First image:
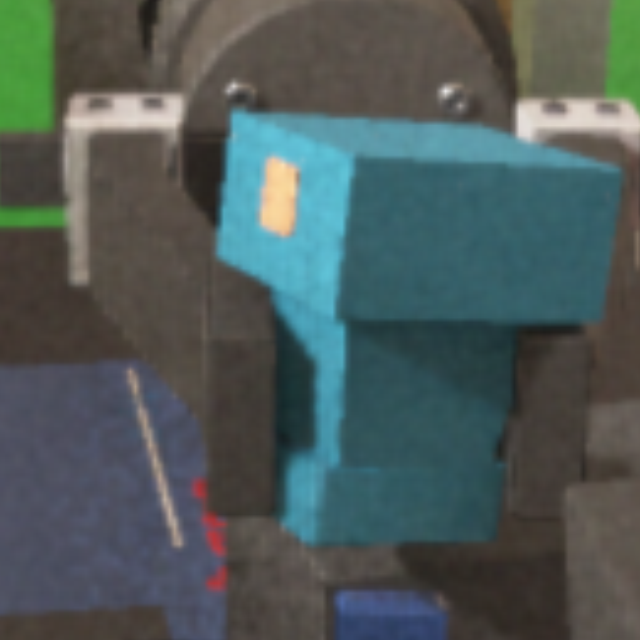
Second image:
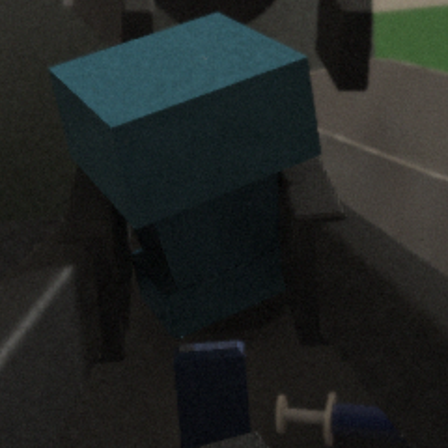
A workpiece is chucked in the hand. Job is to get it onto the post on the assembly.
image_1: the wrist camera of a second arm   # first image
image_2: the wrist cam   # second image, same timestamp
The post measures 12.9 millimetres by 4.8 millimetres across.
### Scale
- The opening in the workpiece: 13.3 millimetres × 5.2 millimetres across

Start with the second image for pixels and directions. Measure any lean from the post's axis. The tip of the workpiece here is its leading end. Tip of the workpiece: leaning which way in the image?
Right
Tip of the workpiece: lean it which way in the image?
Left
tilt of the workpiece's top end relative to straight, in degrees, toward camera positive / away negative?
+9°
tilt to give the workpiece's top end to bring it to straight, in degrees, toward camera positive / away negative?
-9°
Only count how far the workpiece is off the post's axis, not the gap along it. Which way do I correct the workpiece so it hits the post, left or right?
left
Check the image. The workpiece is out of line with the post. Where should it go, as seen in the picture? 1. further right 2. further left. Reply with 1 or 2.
2
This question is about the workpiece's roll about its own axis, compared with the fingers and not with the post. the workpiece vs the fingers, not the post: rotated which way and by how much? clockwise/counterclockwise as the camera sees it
counterclockwise, 23°
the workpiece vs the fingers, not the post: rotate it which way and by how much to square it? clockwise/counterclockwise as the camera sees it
clockwise, 23°
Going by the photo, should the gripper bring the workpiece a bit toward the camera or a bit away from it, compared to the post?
A bit toward the camera, 1.2 mm.
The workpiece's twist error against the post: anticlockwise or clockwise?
The twist error is anticlockwise.
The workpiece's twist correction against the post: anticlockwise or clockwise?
The twist correction is clockwise.
